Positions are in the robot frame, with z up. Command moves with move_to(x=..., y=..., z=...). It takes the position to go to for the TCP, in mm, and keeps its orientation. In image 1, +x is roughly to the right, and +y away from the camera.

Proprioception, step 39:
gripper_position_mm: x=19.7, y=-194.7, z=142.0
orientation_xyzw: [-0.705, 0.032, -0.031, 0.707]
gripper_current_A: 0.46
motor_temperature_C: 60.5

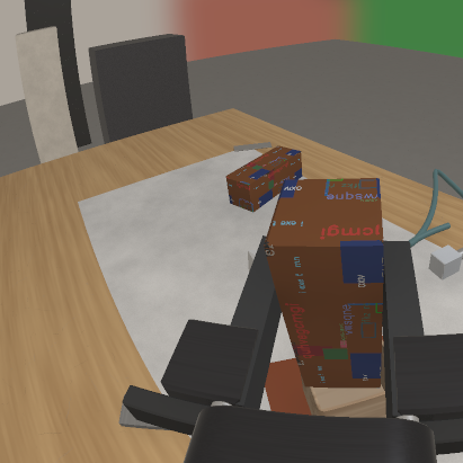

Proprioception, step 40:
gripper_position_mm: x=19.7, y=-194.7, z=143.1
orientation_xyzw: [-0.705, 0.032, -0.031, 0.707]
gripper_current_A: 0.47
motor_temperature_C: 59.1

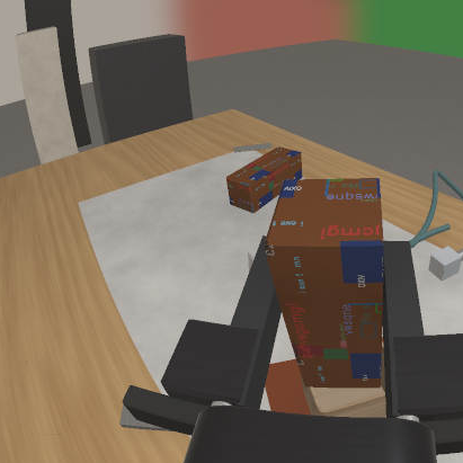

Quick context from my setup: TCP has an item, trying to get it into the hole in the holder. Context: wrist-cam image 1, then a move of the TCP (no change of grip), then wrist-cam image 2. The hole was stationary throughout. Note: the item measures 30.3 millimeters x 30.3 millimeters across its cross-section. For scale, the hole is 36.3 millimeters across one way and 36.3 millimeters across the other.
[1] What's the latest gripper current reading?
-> 0.47 A

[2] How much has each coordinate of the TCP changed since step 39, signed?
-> x=0.0, y=0.0, z=1.1
